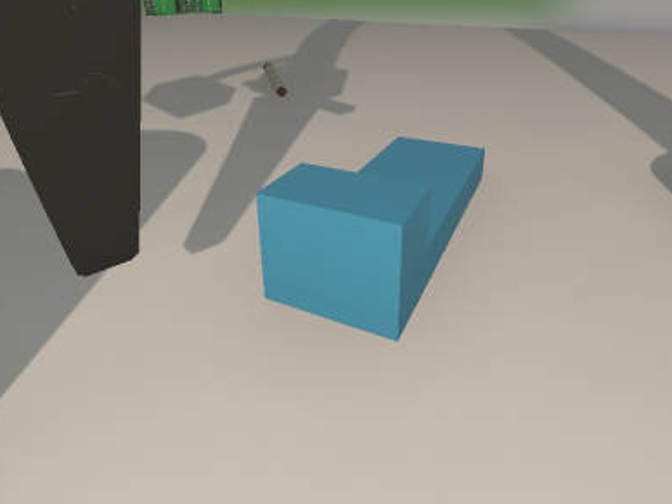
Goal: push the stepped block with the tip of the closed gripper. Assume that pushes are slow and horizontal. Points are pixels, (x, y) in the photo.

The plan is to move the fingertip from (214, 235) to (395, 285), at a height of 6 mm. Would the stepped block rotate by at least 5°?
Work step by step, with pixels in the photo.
In the photo, it goes mostly right.
The center of mass is at (388, 210). Projected to the push's height, it's at (388, 225).
The push's line passes below the center of mass.
Pushing right, below the center of mass, turns it counterclockwise.
Answer: Yes.
